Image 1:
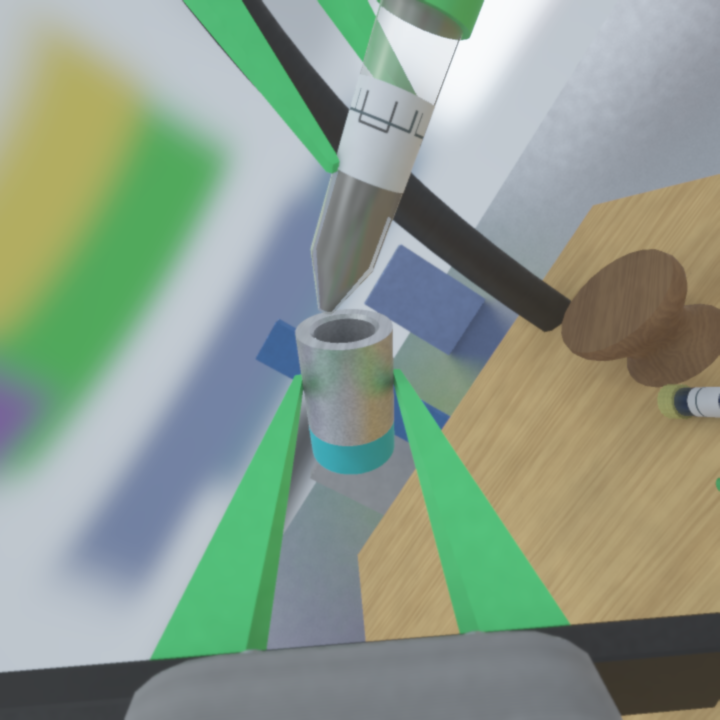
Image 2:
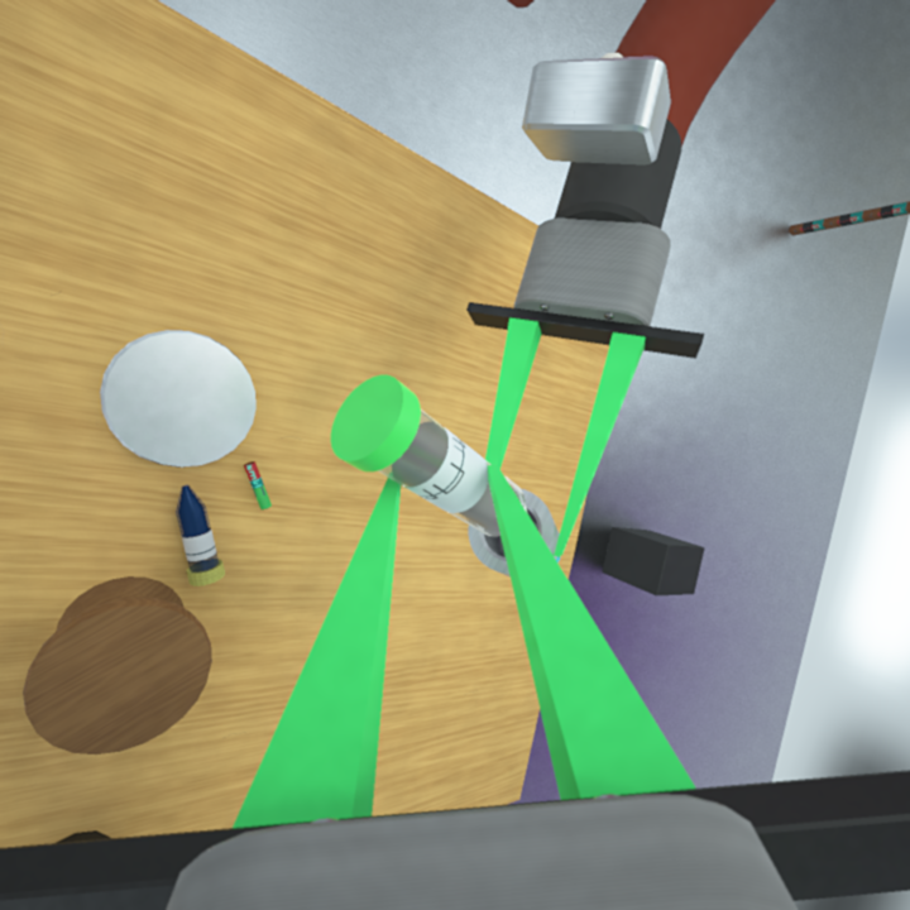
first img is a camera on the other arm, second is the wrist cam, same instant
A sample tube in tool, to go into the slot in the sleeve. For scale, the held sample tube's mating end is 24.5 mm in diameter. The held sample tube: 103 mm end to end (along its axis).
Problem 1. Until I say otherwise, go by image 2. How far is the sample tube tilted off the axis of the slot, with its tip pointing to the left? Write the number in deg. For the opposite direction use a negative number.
-19.6

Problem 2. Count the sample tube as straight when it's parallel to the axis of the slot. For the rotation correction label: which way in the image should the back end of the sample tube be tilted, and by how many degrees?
Right, 19.6°

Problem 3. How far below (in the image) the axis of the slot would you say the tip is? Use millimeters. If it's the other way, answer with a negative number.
-0.5

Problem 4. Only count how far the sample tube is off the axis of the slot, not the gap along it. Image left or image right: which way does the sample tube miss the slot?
Image right

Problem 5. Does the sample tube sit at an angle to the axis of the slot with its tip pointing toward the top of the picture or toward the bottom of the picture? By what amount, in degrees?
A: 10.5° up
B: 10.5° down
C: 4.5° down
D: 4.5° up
B

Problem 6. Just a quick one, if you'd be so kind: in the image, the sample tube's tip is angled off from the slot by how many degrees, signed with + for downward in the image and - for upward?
+10.5°
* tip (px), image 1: [325, 310]
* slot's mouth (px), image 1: [344, 327]
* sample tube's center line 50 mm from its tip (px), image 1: [368, 181]
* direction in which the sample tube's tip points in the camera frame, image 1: [-0.33, 0.80, 0.50]
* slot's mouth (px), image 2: [510, 529]
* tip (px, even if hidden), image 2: [523, 524]
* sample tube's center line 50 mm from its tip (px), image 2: [462, 482]
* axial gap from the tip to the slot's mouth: 9.2 mm
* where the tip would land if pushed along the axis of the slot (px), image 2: [525, 528]
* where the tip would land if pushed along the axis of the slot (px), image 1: [327, 331]
